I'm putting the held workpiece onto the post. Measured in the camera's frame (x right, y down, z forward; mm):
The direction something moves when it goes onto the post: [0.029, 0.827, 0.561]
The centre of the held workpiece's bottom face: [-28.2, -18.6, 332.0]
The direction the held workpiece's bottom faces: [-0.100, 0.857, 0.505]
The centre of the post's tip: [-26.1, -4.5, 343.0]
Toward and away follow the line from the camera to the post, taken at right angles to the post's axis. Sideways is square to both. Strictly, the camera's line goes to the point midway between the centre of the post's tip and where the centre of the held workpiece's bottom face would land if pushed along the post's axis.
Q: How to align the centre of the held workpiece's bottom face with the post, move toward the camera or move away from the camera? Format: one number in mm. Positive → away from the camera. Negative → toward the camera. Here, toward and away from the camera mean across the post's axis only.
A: 1.0
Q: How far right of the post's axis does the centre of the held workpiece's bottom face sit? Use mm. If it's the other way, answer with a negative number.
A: -1.7
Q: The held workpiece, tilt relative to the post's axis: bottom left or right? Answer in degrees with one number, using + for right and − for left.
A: -8
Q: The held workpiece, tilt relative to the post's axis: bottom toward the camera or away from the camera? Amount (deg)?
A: Toward, 3°
